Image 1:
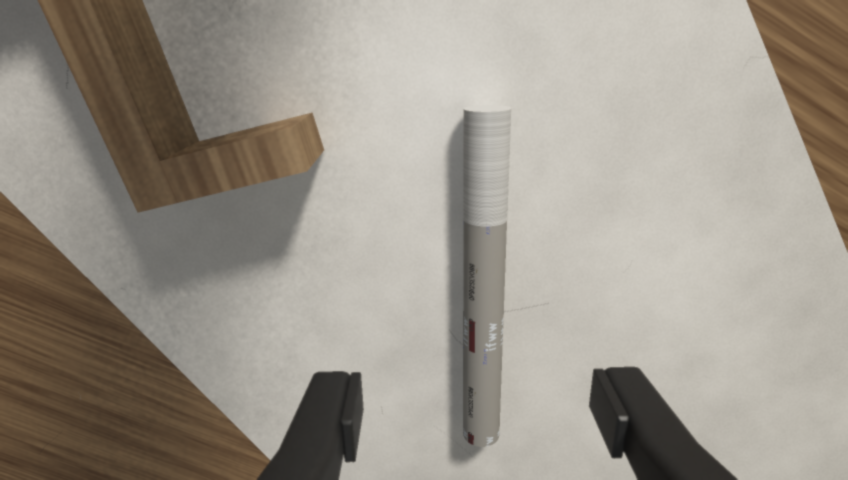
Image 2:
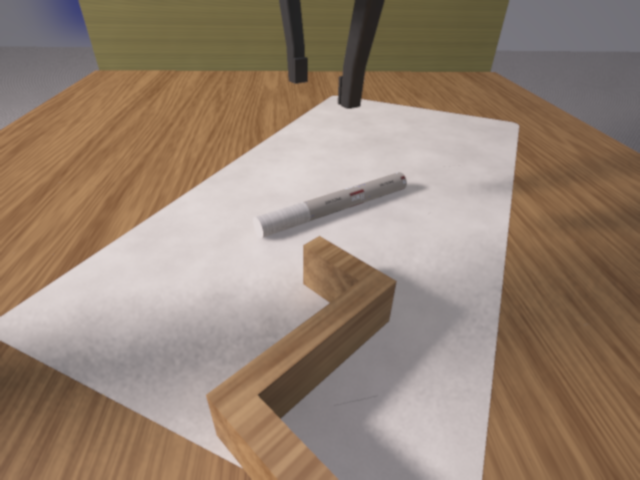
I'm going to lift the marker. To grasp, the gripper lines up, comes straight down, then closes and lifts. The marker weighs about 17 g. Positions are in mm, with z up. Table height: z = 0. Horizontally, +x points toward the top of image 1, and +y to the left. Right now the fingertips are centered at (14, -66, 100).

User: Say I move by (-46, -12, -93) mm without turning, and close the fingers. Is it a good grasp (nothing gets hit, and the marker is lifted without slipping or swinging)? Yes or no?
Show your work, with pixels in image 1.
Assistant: Open fingertips: (420, 337) and (538, 335)
Their height above the table: 7 mm
Way in: clear.
The fingers overlap it by 9 mm from their tips.
Width at the pads: 15 mm
Once gripped, the pads press on it head-on.
Weight: about 17 g
Center of mass: (483, 290), 22 mm horizontally from the middle of where it's gripped
The pads can hold that.
Answer: Yes

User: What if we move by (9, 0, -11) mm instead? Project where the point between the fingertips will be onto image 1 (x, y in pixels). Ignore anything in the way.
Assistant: (473, 324)

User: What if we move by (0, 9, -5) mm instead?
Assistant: (433, 374)
